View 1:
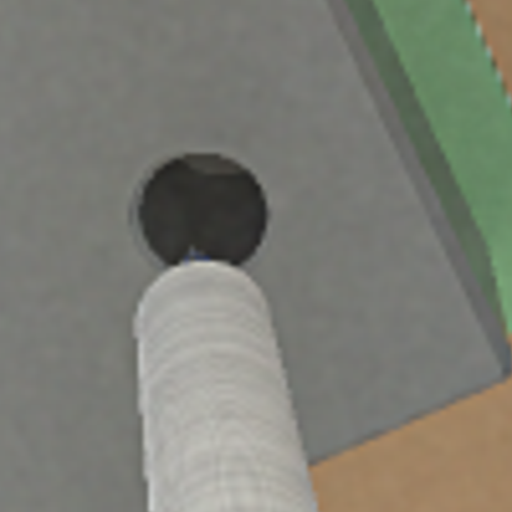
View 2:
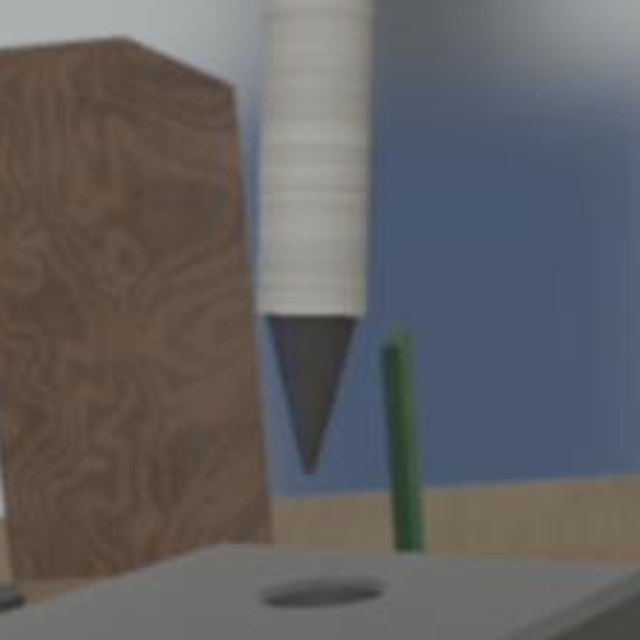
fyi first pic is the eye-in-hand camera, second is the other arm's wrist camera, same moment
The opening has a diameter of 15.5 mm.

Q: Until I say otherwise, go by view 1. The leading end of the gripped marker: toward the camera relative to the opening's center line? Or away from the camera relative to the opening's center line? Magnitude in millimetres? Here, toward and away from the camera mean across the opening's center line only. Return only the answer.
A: toward, 1.1 mm
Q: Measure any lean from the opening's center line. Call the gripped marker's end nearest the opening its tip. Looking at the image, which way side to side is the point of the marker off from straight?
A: Left
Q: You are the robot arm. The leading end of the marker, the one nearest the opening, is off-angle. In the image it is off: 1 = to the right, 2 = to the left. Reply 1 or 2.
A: 2
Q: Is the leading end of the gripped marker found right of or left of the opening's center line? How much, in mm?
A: left, 0.3 mm
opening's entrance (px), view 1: (202, 217)
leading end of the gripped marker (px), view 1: (192, 254)
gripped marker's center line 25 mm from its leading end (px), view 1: (206, 345)
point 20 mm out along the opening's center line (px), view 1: (191, 280)
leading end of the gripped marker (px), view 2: (308, 473)
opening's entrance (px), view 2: (323, 592)
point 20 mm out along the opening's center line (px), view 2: (310, 436)
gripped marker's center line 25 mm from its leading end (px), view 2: (312, 272)
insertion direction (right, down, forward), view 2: [0.08, 0.97, 0.21]
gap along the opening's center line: 15.1 mm
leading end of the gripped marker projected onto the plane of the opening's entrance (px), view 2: (318, 590)
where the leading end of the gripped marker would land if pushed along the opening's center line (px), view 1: (201, 208)
